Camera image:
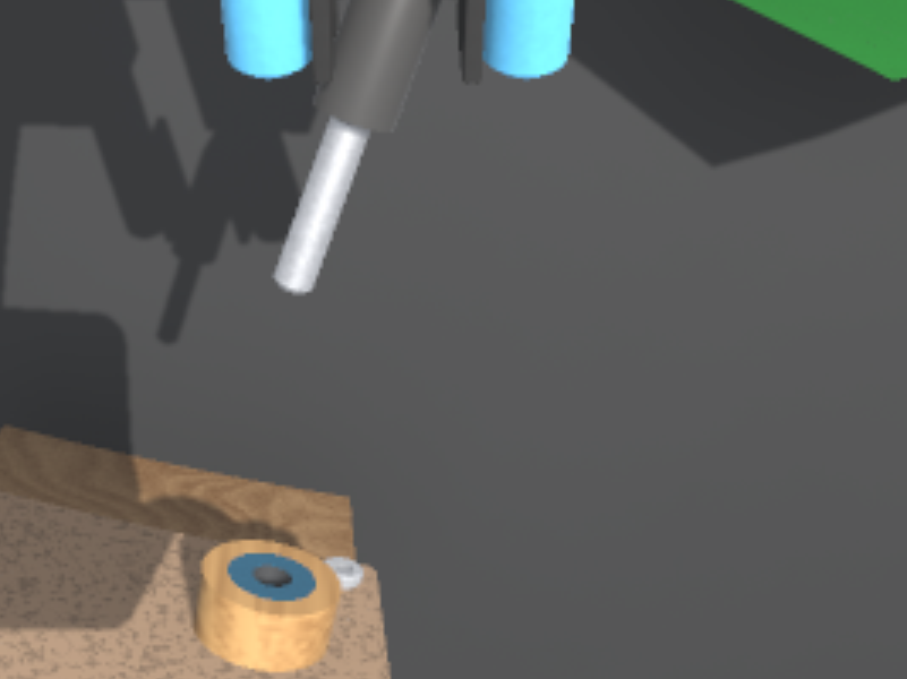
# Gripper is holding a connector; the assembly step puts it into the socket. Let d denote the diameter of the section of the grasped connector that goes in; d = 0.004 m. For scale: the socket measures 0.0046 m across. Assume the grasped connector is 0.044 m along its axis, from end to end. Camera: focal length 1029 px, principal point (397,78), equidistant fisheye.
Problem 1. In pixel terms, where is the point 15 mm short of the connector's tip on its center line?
(342,146)
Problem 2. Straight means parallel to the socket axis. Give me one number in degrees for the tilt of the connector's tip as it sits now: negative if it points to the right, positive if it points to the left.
+7.8°
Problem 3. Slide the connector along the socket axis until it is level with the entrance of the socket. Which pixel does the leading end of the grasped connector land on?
(229,599)
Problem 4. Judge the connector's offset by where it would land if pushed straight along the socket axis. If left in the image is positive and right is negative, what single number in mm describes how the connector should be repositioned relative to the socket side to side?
-4.1 mm
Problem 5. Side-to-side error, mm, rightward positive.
-4.1 mm
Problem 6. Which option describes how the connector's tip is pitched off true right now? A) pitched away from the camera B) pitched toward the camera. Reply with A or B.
A
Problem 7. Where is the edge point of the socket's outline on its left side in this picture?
(252,572)
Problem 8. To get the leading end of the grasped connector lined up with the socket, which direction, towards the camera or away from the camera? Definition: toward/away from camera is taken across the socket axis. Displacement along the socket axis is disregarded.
away
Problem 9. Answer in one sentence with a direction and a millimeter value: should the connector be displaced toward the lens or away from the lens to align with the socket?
It should be displaced 6.7 mm away from the lens.
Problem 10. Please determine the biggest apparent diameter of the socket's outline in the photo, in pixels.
40
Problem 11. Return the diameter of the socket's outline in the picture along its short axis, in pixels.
20
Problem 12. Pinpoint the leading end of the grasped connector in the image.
(291,287)
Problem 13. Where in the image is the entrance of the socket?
(272,576)
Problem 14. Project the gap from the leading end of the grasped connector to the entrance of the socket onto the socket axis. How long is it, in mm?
36.8 mm
